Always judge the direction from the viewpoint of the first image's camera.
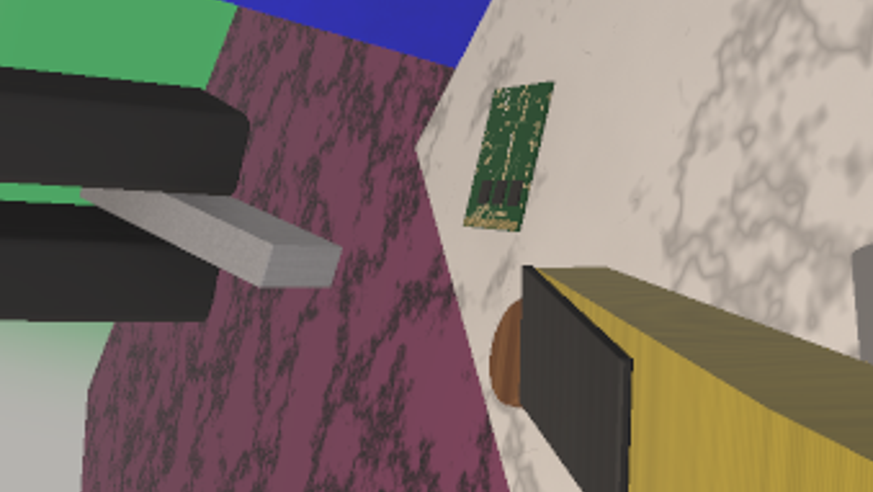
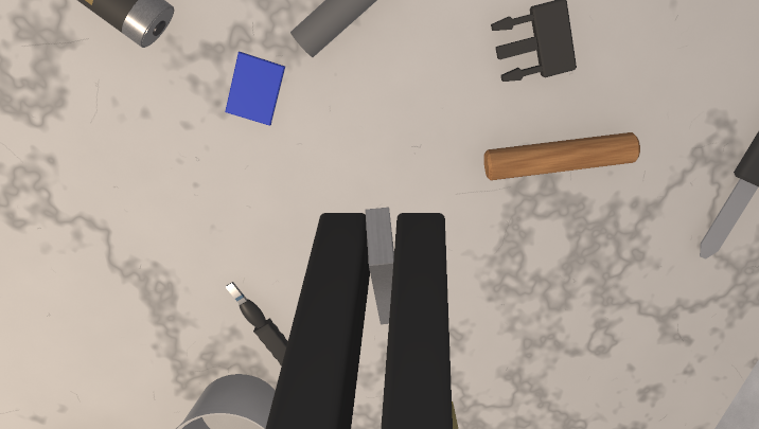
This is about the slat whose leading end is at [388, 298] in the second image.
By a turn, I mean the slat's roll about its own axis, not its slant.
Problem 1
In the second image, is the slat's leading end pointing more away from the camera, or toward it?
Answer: away
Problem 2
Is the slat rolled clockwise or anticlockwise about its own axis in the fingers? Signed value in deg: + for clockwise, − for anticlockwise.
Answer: 6.7
